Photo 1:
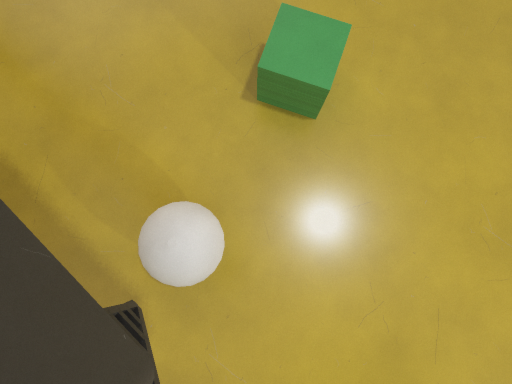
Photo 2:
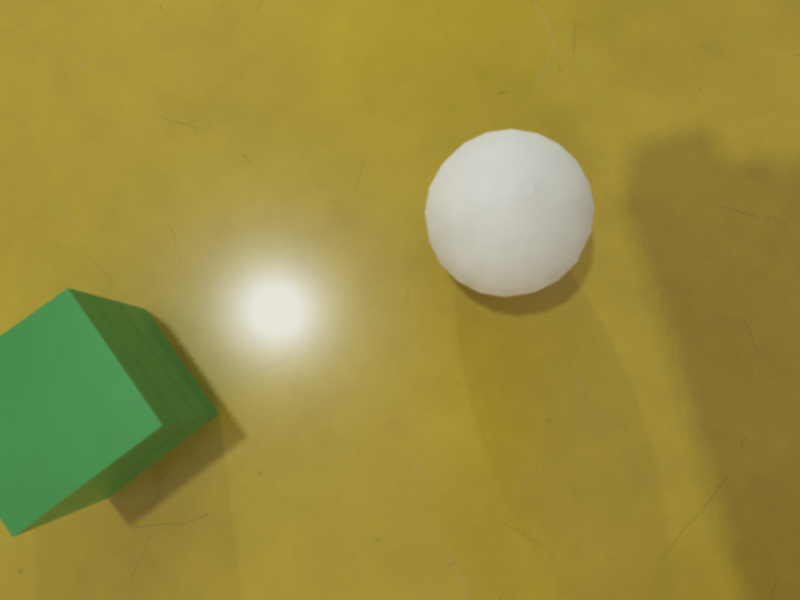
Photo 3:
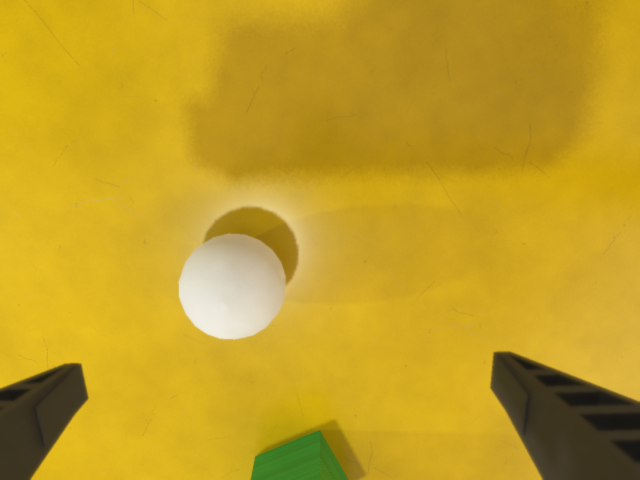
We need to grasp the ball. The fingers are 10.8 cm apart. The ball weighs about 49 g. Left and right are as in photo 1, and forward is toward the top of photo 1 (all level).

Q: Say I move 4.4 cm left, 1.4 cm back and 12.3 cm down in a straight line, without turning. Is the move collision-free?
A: Yes
